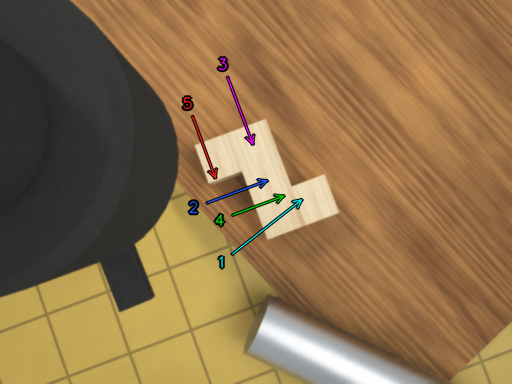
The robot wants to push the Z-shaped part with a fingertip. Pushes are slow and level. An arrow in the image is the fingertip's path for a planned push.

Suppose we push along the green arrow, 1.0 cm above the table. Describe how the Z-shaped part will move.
It slides, and turns counterclockwise by about 20° (seen from above).
